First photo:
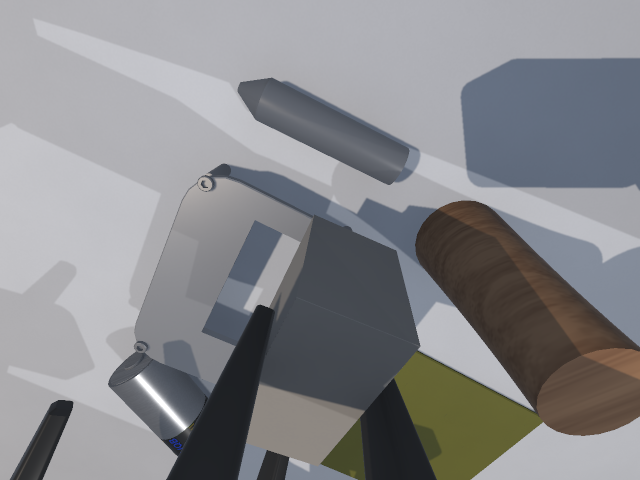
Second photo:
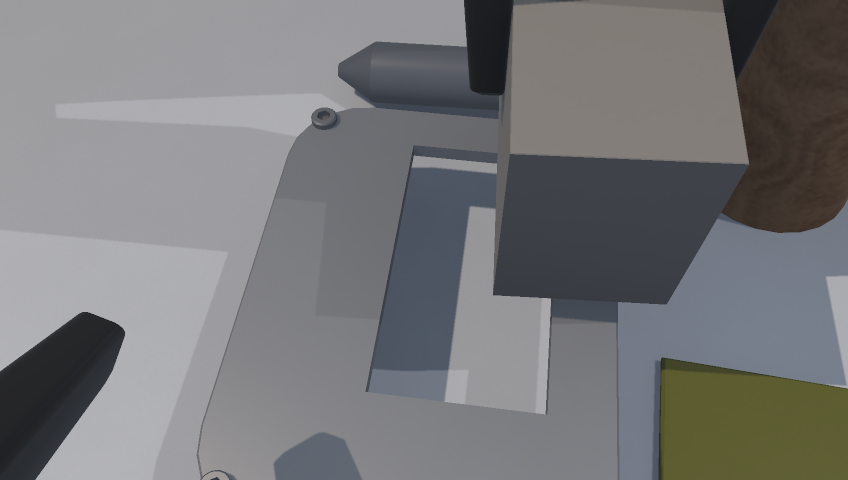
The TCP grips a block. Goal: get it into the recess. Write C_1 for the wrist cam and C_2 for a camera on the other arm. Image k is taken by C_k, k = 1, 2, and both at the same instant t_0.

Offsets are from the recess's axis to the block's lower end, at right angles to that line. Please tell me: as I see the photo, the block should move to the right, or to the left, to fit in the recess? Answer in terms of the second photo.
To the left
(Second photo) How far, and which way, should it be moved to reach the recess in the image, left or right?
15 mm left
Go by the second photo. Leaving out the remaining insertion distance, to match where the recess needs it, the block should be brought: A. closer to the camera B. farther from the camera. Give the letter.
A
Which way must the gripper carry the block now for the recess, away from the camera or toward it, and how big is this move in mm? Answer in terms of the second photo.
Toward the camera, 18 mm.
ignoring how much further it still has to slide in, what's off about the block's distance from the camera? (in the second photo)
it's too far
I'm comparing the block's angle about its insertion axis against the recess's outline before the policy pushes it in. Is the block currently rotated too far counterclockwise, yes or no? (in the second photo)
Yes.
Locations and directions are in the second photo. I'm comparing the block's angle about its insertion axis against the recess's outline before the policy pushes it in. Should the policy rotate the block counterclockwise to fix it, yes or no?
No.
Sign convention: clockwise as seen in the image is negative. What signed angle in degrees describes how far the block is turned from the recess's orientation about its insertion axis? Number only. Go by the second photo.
4
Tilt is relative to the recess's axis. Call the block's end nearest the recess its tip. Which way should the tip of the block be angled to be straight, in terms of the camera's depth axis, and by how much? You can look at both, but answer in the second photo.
Toward the camera, 6°
